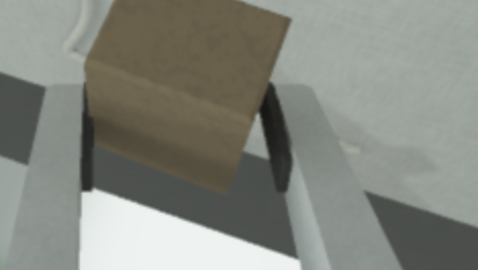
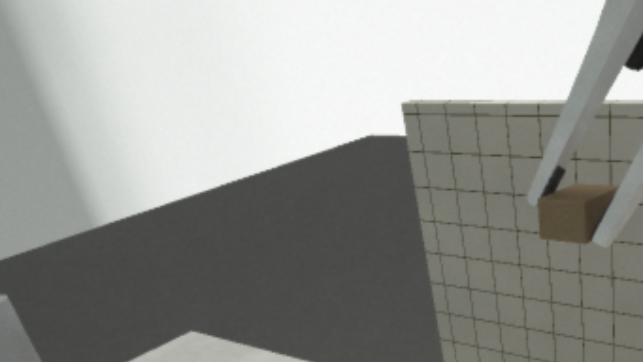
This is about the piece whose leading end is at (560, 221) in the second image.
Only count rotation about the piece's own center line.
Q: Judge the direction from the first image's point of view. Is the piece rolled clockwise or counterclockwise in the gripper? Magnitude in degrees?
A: 23° clockwise
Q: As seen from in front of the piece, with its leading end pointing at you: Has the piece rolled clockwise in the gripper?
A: No
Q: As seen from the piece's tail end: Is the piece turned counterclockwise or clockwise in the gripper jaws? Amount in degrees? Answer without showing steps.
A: 23° clockwise
